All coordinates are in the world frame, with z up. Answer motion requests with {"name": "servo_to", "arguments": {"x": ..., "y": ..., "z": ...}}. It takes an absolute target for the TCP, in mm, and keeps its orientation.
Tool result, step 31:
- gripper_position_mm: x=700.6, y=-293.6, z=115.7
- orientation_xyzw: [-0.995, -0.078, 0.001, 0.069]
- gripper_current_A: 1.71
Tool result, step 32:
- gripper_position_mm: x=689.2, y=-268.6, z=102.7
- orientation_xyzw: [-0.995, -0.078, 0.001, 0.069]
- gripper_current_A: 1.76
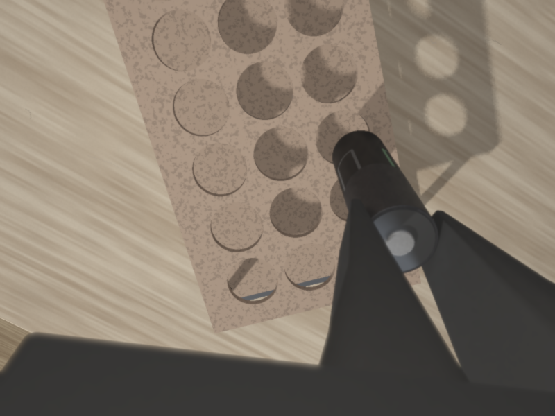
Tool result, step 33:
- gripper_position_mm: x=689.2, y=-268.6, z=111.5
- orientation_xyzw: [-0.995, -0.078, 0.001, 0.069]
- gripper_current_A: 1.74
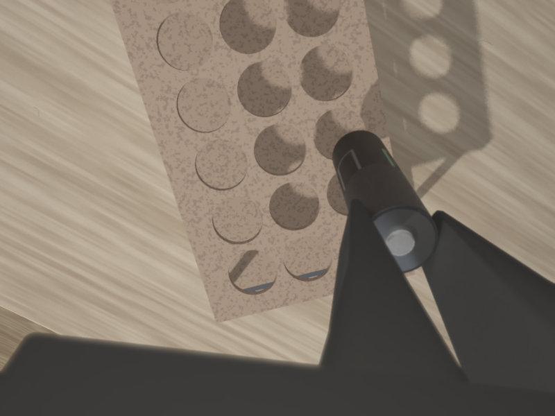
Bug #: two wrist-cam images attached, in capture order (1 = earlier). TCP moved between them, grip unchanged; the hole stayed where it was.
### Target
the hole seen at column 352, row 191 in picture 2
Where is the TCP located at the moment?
x=689.2, y=-268.6, z=111.5

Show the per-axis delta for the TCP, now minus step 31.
x=-11.4, y=25.0, z=-4.2
